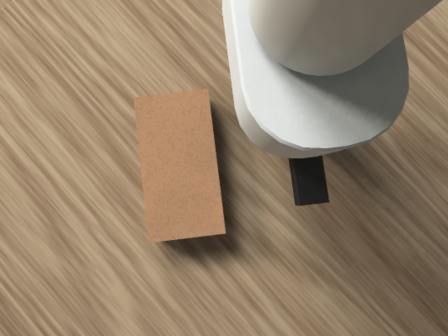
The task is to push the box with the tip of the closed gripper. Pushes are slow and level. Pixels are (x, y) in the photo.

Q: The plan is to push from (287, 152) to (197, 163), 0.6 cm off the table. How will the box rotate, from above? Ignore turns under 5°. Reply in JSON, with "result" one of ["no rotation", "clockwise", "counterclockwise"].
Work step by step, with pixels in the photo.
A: In the photo, it goes mostly left.
The center of mass is at (180, 165).
The push's line passes through the center of mass.
Pushing left, through the center of mass, slides it with almost no turn.
Answer: {"result": "no rotation"}
